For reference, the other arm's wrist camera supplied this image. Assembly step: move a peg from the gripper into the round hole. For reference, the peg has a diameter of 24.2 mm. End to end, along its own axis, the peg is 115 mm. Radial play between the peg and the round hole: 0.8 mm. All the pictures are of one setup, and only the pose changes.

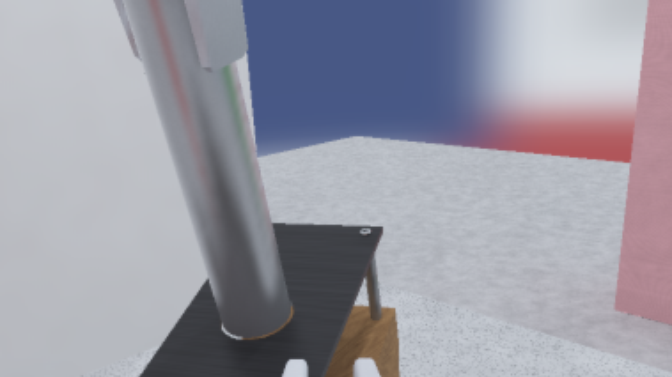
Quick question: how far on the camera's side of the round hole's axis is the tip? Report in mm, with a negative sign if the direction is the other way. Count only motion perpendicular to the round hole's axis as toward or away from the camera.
0.0
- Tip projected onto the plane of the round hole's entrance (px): [256, 314]

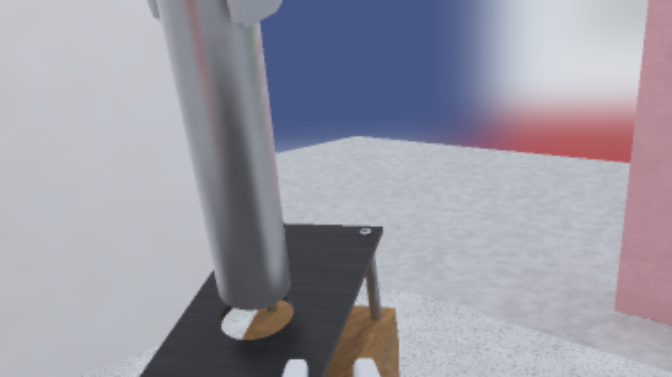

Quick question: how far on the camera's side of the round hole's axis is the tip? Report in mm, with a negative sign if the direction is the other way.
-0.6
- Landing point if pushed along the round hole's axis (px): [261, 312]

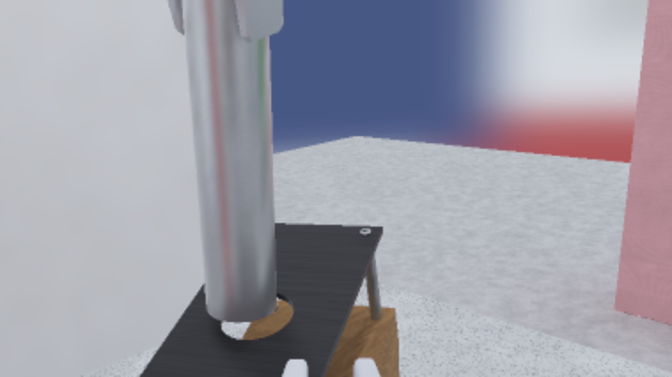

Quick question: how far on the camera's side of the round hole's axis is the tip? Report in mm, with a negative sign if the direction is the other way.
-3.0
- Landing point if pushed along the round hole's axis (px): [243, 312]

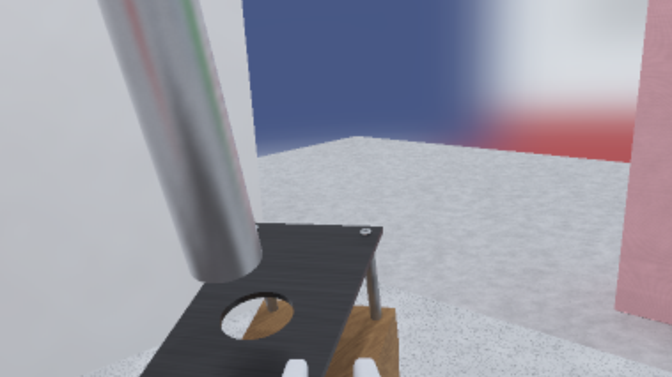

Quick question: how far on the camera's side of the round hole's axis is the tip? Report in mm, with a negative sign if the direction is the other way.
+0.5
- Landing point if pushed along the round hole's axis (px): [242, 319]

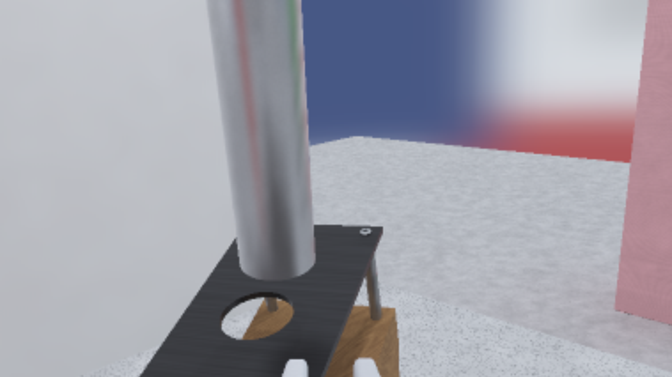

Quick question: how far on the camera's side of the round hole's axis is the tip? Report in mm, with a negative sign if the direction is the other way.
+4.3
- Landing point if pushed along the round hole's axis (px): [289, 314]

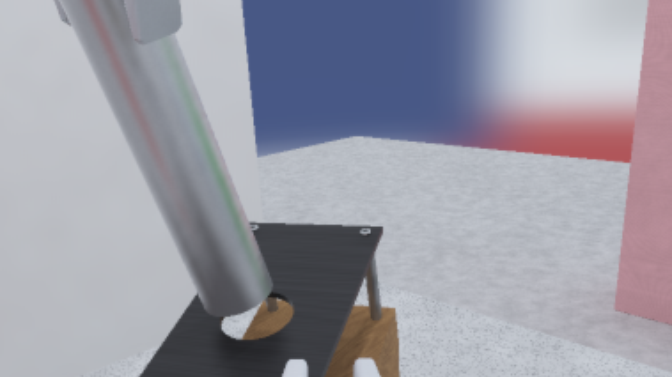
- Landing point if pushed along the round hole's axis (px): [244, 317]

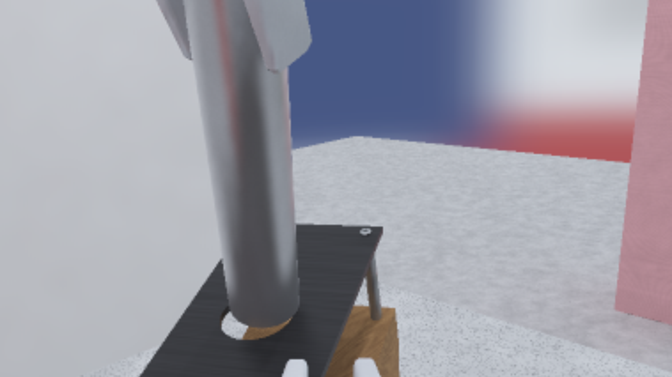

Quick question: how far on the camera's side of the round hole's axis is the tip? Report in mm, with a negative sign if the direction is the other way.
-2.5
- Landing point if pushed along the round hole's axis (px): [265, 307]

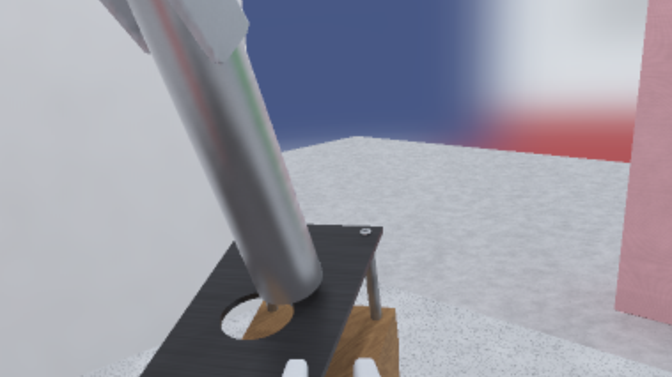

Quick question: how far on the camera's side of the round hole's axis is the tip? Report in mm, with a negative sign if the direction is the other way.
-10.3
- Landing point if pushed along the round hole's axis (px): [291, 288]
